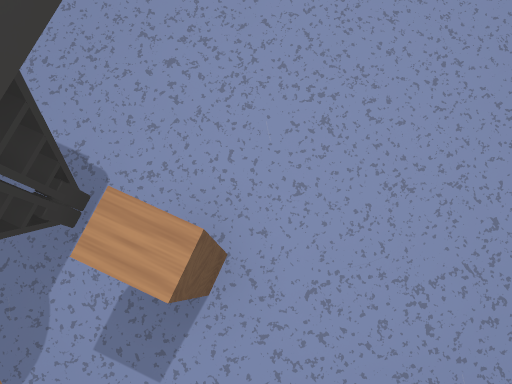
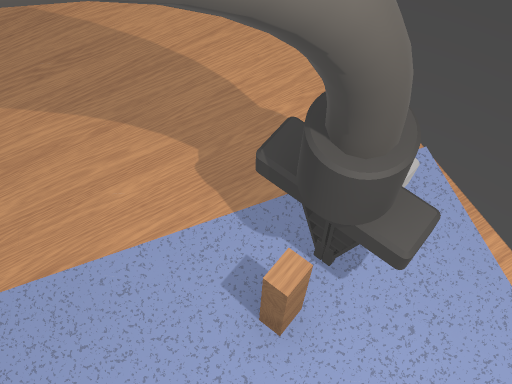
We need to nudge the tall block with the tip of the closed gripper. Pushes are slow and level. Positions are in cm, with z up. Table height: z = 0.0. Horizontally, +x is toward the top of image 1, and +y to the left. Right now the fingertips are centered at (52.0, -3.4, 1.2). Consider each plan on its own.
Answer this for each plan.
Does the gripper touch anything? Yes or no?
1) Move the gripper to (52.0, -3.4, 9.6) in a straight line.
No
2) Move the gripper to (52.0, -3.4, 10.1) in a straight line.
No
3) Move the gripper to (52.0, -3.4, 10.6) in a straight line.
No
